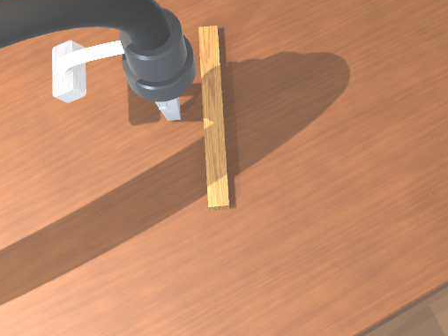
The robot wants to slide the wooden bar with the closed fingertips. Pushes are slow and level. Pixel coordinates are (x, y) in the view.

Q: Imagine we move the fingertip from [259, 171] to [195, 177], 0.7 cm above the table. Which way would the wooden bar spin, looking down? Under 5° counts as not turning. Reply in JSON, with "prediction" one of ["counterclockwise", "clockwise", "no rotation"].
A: {"prediction": "clockwise"}
